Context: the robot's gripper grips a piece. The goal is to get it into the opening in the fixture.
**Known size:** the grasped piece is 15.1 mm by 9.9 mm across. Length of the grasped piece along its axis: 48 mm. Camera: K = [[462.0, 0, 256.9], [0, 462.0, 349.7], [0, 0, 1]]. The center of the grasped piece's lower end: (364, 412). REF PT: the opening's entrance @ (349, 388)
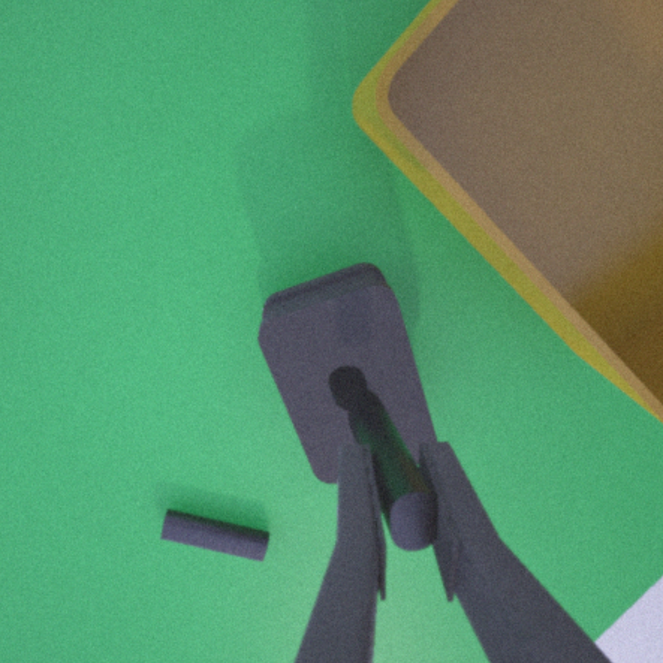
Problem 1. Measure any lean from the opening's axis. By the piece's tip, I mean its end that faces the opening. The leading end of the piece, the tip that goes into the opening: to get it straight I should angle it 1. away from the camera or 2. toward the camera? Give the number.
2
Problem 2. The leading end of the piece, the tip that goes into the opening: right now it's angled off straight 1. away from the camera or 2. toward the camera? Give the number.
1
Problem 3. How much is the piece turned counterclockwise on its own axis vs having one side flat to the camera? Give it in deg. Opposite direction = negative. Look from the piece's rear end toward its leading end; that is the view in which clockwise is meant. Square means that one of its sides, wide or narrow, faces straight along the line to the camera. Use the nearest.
-19.8
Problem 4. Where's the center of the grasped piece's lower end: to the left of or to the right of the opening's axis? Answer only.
right
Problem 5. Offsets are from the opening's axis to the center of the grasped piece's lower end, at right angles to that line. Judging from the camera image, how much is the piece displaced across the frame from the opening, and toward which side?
3.0 mm toward the right
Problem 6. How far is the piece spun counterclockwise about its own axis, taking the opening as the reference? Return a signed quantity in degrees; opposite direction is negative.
-15.1
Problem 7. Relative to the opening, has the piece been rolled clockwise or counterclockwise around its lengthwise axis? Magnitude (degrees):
15.1 degrees clockwise
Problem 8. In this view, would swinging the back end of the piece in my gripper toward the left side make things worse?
No
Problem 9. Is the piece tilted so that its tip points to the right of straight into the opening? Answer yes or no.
no
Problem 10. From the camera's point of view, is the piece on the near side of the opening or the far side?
The far side.
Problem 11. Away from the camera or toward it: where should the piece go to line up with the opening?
Toward it
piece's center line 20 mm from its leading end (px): (380, 448)
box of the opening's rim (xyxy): [328, 365, 370, 410]
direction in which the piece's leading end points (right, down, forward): [0.00, -0.34, 0.94]
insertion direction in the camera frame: [0.08, -0.43, 0.90]
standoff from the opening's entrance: 11.8 mm
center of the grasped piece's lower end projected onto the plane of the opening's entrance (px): (359, 392)
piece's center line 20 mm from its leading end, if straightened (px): (374, 454)
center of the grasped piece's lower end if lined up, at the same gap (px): (353, 408)
